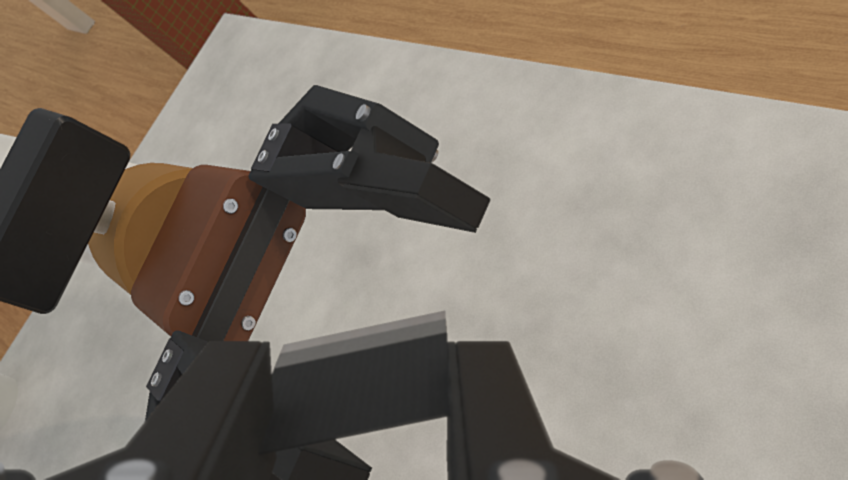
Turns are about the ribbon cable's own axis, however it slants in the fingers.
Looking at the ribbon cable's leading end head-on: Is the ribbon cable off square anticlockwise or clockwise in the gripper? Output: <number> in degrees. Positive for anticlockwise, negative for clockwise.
-13
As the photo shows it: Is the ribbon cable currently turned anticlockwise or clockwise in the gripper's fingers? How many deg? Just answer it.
13° anticlockwise
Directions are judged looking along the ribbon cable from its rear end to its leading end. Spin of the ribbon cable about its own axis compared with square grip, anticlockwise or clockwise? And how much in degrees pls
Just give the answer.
13° anticlockwise
